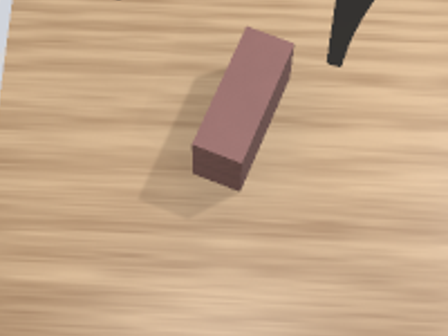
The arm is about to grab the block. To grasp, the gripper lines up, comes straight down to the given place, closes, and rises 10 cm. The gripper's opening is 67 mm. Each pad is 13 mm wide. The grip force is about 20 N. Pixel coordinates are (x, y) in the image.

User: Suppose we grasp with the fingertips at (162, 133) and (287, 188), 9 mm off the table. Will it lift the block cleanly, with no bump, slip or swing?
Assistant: Yes
